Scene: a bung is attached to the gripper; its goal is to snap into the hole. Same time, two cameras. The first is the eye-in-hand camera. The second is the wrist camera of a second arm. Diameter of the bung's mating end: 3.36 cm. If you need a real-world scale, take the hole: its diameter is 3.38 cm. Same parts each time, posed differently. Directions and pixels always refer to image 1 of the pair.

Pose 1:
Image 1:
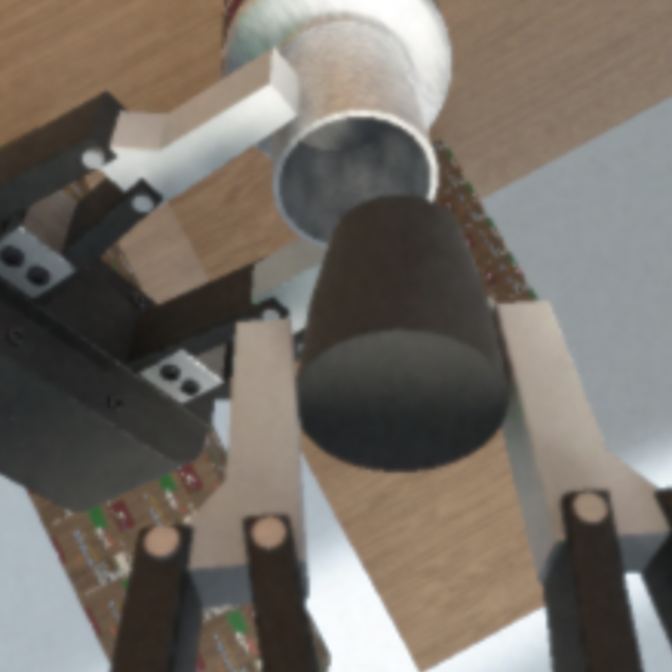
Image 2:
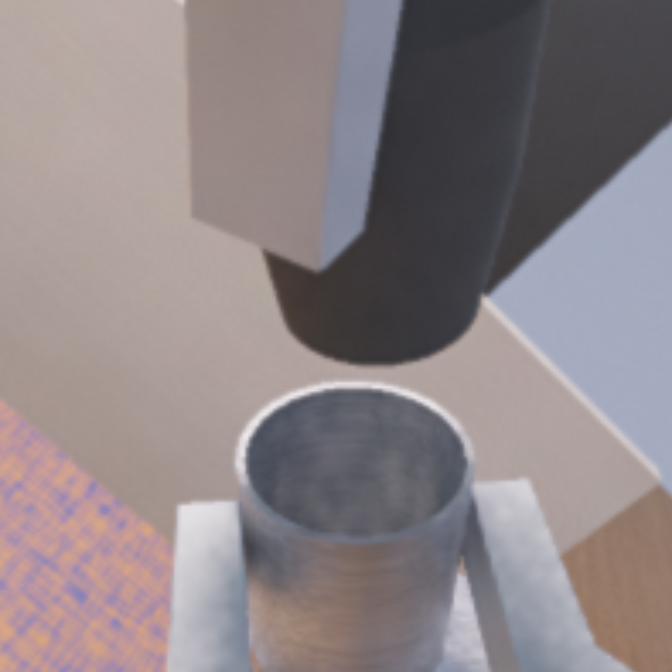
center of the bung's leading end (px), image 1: (396, 251)
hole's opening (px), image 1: (355, 185)

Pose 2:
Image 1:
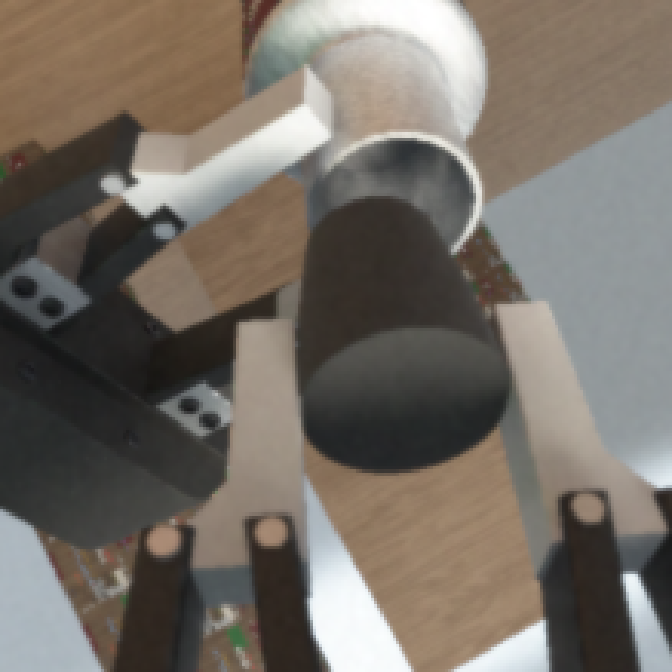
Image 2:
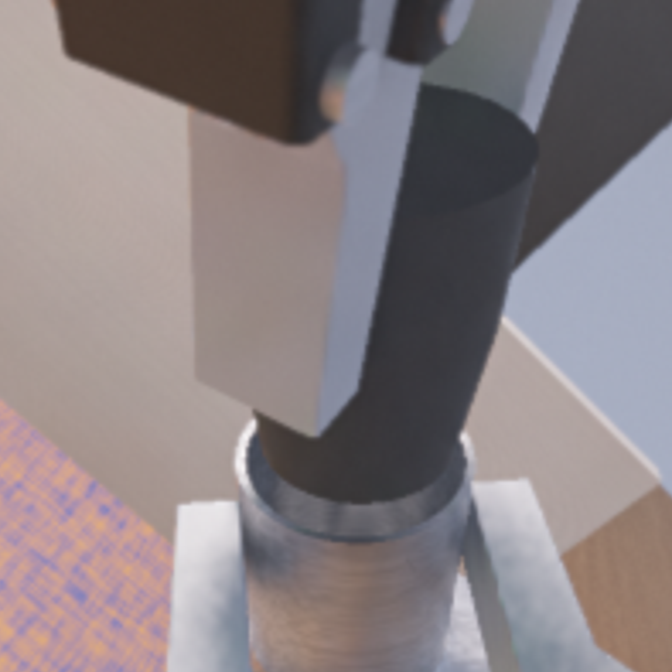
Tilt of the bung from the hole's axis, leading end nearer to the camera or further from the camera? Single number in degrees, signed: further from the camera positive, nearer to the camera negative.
0
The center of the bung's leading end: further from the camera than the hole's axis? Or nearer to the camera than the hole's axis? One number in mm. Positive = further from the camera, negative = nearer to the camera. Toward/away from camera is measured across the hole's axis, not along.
+2
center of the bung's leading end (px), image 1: (371, 254)
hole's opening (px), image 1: (394, 211)

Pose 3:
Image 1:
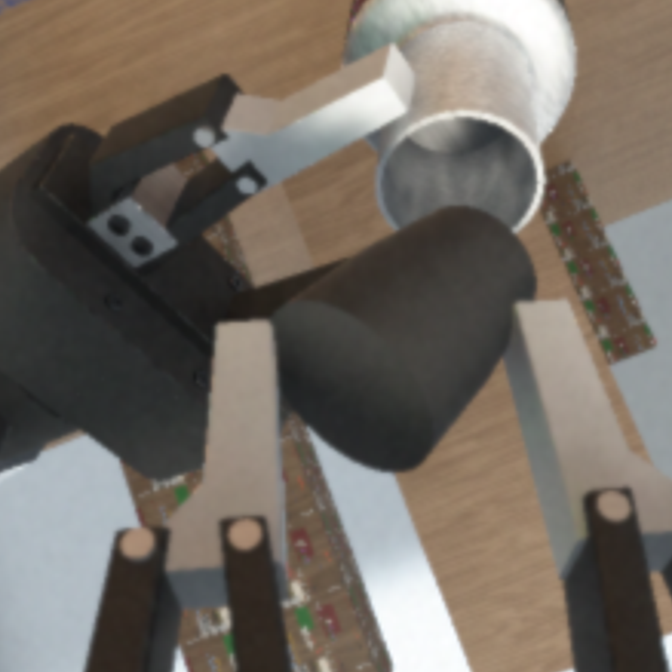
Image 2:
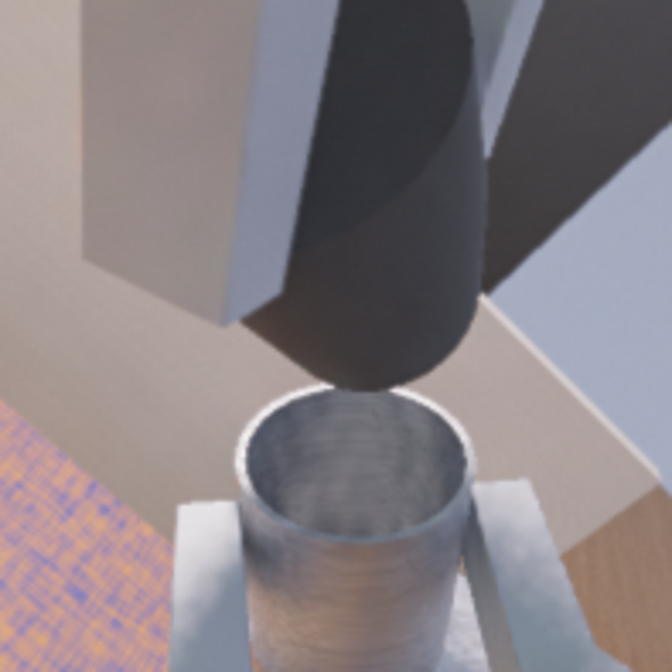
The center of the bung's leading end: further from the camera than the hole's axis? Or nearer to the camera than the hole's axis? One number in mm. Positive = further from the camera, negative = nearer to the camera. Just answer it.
+1
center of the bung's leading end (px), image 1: (473, 268)
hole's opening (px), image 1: (458, 187)

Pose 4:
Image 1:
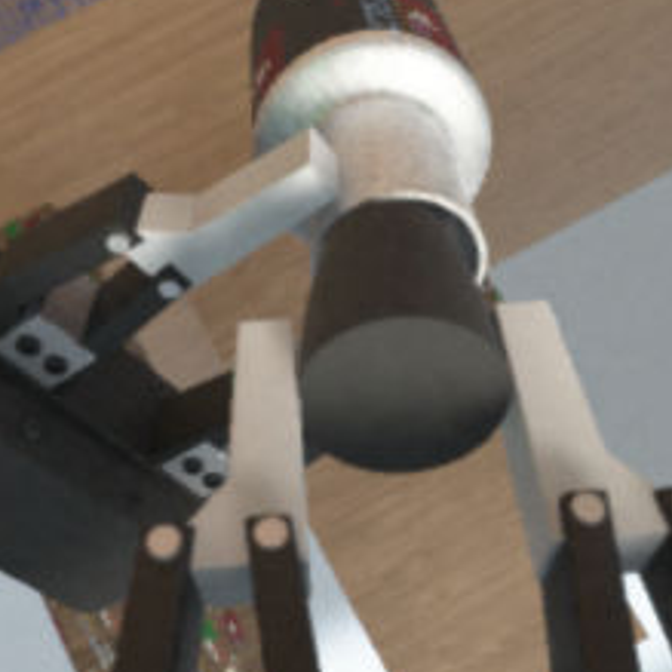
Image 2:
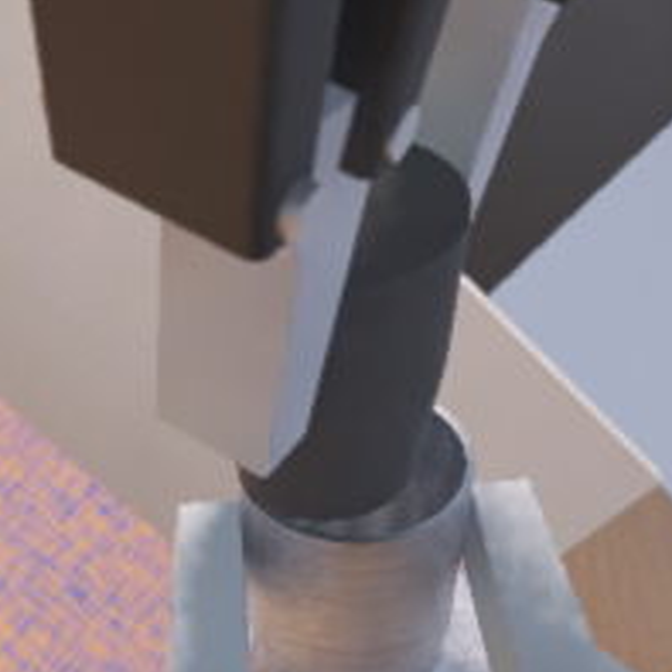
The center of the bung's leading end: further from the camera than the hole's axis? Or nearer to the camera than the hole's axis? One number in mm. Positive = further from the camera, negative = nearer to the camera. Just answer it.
-4
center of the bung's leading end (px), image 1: (387, 259)
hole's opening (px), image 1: (398, 270)

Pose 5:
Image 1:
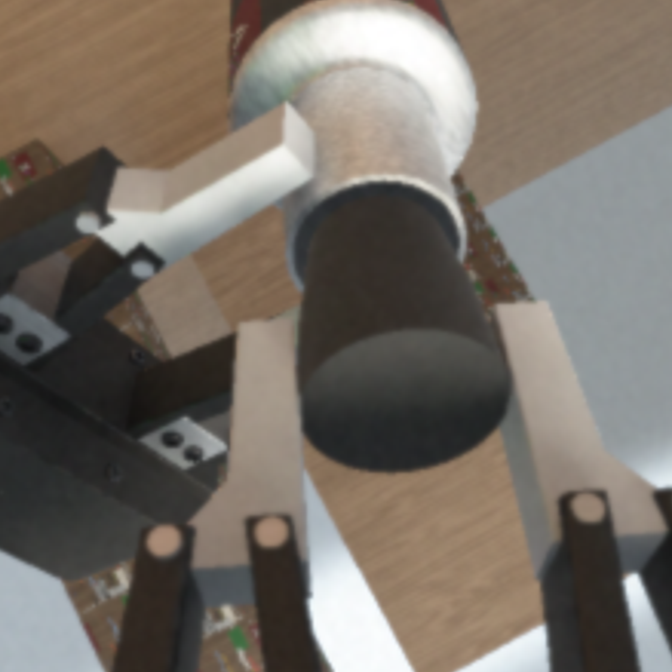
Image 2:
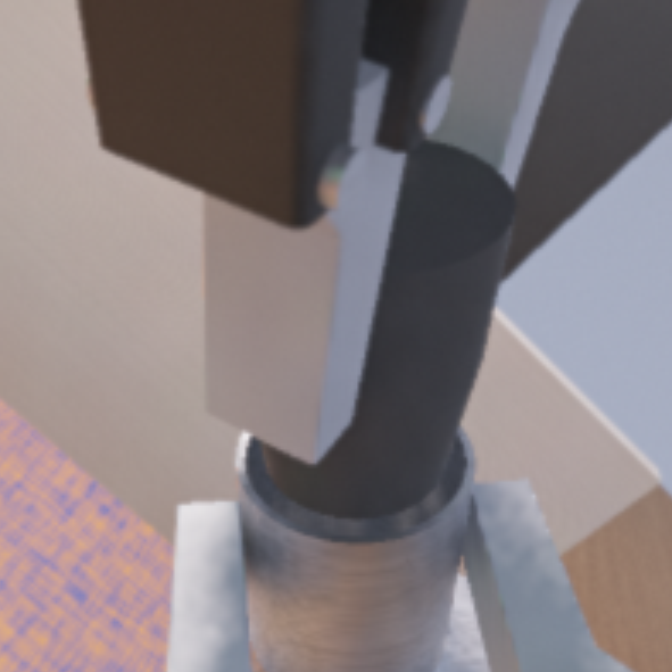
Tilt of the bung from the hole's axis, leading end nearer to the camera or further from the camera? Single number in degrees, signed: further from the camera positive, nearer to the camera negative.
0
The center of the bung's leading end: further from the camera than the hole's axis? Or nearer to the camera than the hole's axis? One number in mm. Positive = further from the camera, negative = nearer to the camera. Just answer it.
0
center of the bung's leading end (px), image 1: (376, 252)
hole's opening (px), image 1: (376, 252)
